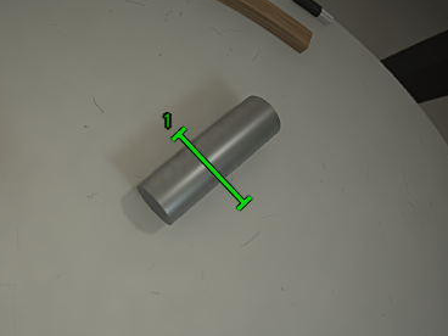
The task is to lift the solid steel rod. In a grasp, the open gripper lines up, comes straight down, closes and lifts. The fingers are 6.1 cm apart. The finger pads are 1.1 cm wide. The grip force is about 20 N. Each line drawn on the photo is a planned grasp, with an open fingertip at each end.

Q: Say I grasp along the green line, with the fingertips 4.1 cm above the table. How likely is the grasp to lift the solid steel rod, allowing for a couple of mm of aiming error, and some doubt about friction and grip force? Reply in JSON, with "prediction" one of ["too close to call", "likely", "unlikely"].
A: {"prediction": "unlikely"}
